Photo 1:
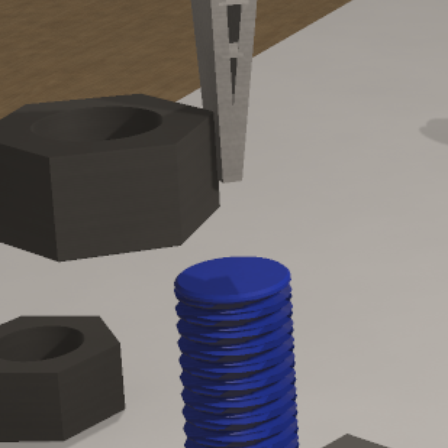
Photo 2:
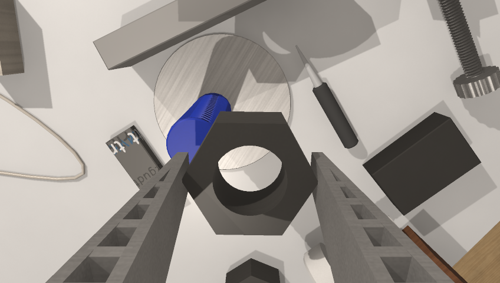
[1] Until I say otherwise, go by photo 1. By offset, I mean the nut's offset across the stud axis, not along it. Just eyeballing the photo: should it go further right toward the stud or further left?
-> It should go further right.
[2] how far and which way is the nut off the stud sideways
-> 23.6 mm left
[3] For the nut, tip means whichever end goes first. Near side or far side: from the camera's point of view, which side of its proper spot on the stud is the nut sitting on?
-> Near side
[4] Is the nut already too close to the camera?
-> Yes
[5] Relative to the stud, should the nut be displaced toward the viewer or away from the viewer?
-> Away from the viewer
